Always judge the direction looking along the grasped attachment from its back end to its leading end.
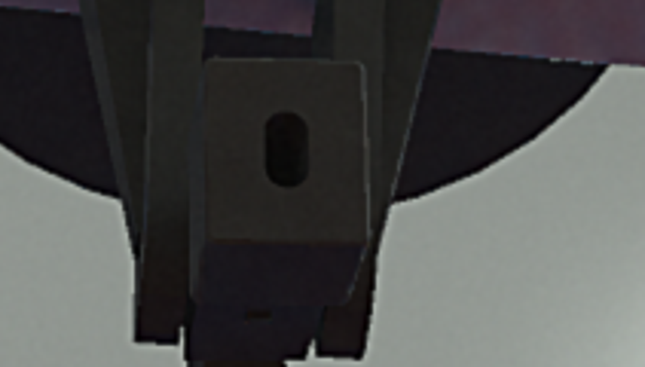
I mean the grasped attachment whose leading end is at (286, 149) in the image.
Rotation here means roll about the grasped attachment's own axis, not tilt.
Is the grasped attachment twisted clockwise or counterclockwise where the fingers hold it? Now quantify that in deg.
5 degrees clockwise
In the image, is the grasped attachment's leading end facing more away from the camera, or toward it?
Toward
